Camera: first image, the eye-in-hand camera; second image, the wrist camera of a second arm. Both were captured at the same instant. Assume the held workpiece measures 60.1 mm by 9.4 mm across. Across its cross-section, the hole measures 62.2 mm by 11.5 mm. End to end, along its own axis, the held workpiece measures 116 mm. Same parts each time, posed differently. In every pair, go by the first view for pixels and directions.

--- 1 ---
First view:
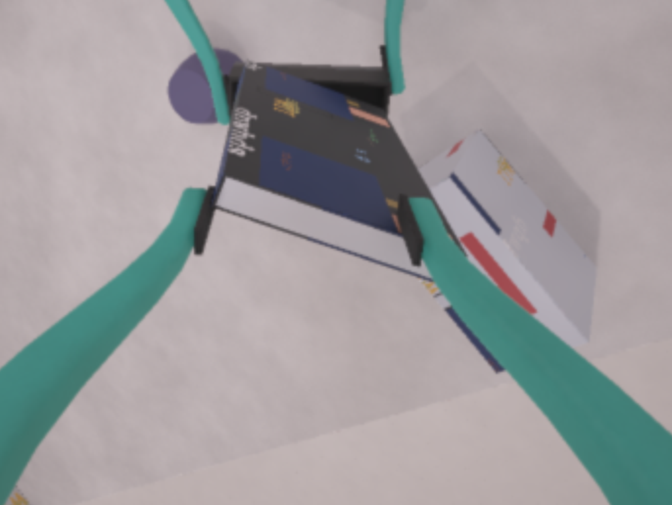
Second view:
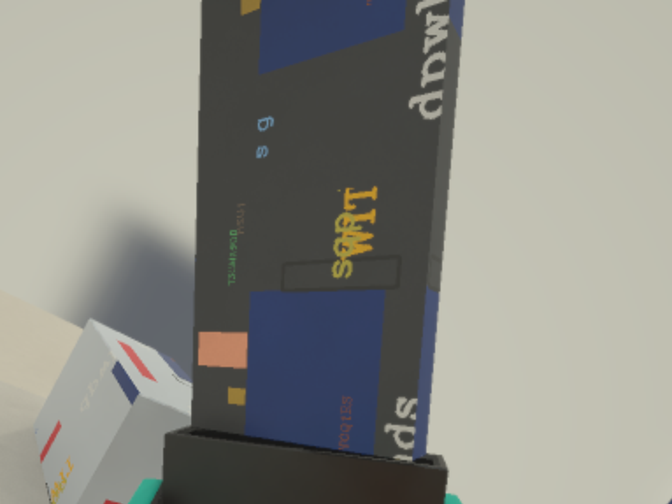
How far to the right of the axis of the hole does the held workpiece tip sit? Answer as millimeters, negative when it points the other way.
1.6
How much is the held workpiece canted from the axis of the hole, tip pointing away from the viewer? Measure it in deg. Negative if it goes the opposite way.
-0.2
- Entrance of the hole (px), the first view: (308, 99)
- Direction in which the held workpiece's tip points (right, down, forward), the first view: [0.02, -0.35, 0.94]

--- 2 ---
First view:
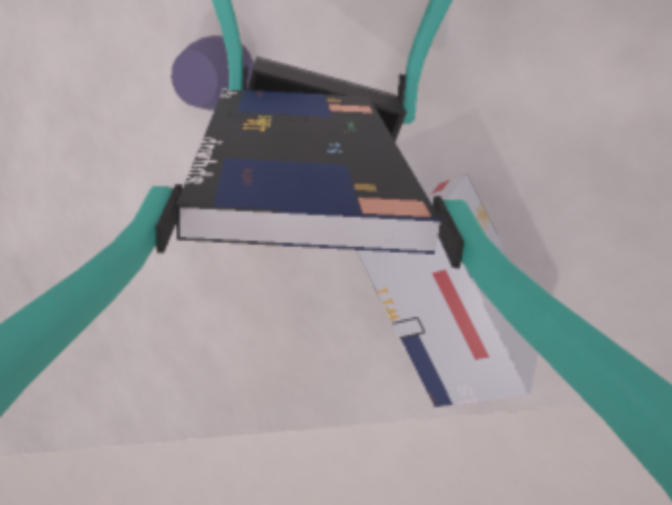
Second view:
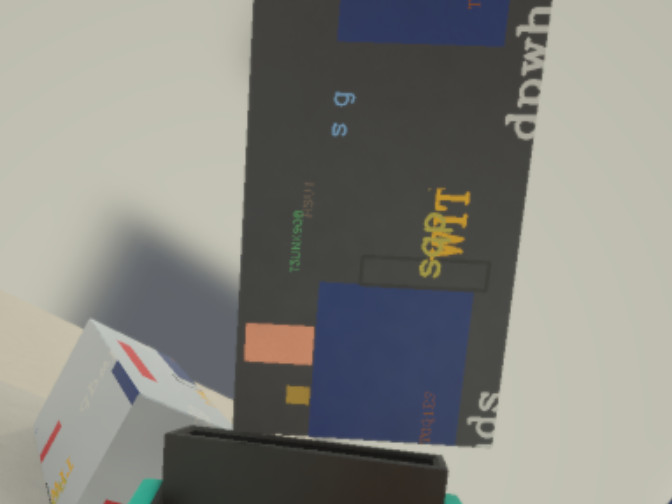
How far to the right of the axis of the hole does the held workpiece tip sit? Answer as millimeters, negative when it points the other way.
-12.2
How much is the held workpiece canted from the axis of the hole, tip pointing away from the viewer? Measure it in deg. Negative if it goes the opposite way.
1.4
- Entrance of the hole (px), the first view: (324, 109)
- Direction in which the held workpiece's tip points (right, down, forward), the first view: [0.03, -0.32, 0.95]

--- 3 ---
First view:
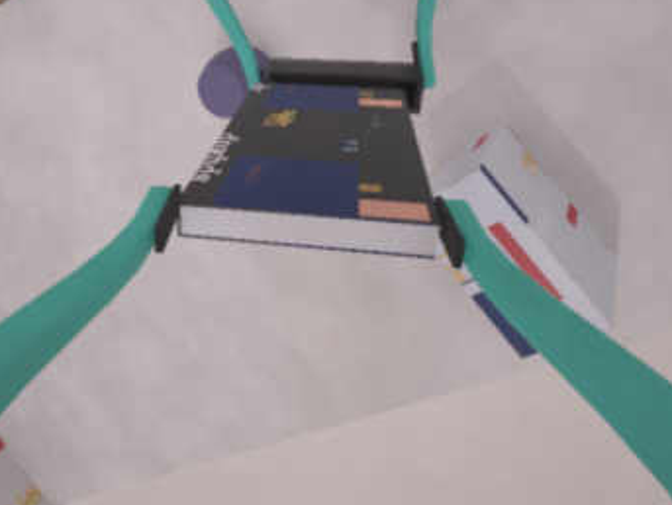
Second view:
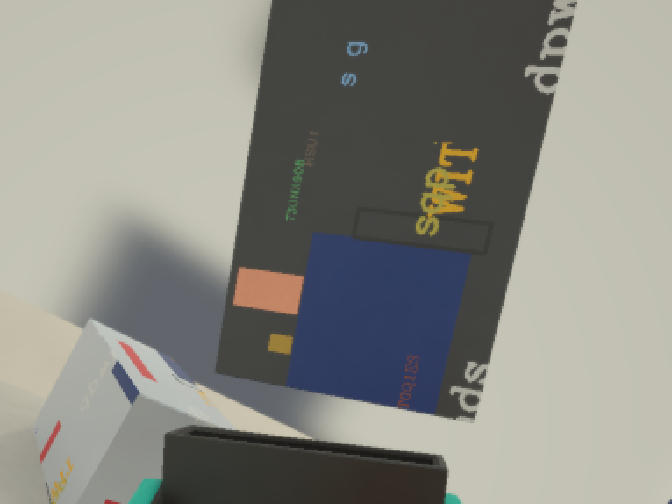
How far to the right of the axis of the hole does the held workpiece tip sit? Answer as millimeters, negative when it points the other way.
-7.1
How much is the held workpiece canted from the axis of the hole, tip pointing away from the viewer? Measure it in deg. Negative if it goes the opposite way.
1.8
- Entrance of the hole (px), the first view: (344, 93)
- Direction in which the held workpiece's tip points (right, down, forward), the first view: [0.15, -0.34, 0.93]

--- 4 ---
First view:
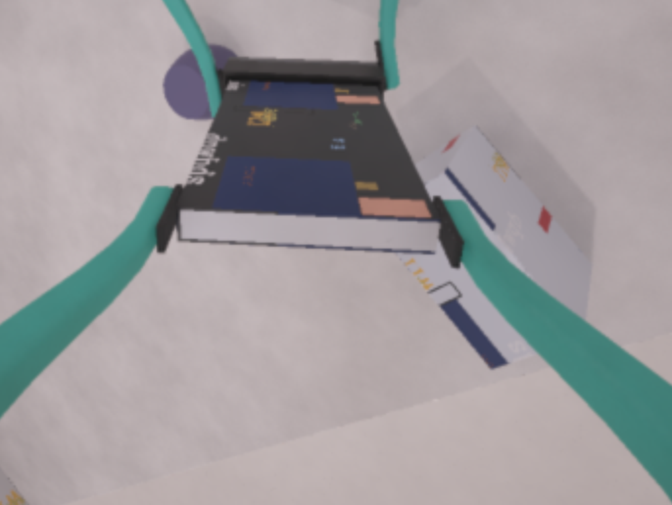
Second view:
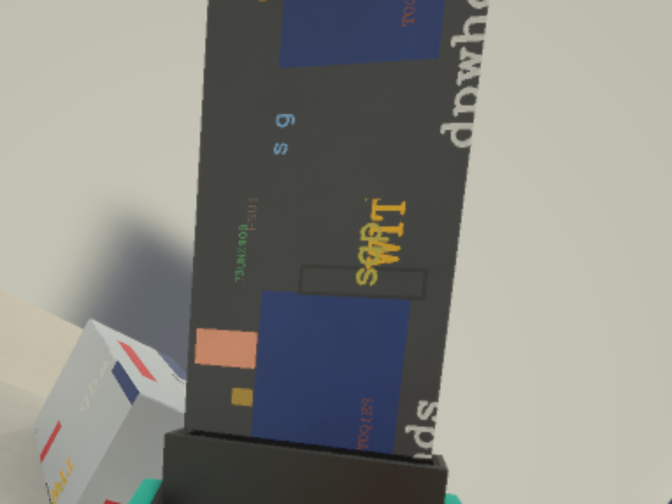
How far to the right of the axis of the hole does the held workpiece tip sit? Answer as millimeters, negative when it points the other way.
0.0
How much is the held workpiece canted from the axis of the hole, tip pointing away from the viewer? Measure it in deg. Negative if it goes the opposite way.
0.0
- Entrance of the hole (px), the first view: (302, 93)
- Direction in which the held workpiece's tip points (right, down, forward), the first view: [0.06, -0.35, 0.93]
